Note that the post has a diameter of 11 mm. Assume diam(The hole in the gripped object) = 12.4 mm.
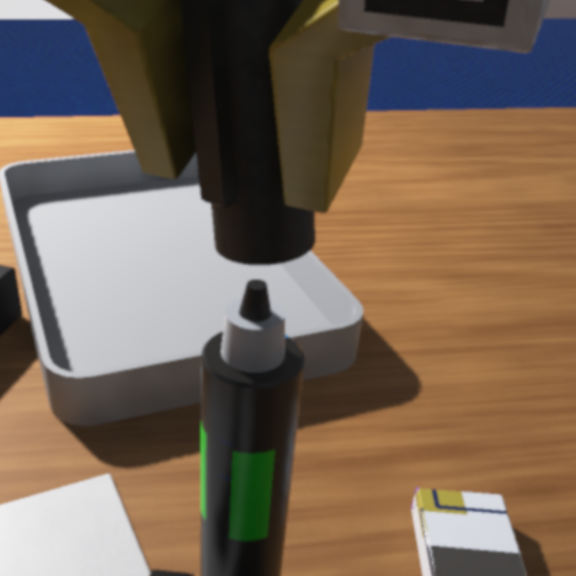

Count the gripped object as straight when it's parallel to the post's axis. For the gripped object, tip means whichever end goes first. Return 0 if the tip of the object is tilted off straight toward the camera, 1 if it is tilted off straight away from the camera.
0
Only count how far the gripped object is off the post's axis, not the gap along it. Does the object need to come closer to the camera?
No.
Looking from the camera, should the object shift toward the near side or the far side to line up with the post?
Far side
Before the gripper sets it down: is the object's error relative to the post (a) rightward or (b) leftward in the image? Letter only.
a
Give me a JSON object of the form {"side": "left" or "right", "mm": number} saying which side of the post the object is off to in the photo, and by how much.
{"side": "right", "mm": 1}
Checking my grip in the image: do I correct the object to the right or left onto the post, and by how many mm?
Left, 1 mm
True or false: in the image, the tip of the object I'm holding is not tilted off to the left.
True
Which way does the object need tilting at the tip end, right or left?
Left
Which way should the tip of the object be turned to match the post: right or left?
Left
